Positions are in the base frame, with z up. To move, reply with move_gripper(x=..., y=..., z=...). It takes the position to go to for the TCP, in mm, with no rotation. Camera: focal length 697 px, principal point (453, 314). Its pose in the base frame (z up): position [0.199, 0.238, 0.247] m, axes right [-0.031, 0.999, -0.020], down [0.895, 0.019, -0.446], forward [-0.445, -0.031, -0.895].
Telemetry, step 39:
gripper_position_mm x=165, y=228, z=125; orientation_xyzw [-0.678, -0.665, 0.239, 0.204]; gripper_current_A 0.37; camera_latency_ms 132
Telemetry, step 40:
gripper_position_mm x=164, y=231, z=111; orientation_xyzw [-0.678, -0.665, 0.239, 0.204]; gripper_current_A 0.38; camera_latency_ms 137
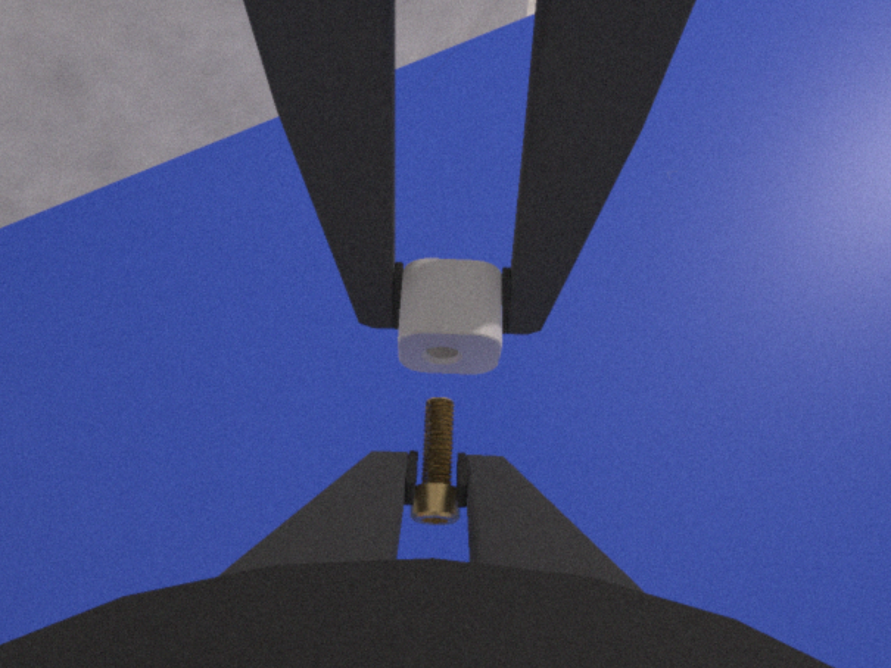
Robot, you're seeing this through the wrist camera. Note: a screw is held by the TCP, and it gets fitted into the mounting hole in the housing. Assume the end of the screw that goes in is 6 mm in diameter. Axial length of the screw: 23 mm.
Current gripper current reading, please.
0.38 A
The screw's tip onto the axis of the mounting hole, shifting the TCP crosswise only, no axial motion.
move_gripper(x=164, y=231, z=111)
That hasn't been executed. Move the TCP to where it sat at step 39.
move_gripper(x=165, y=228, z=125)
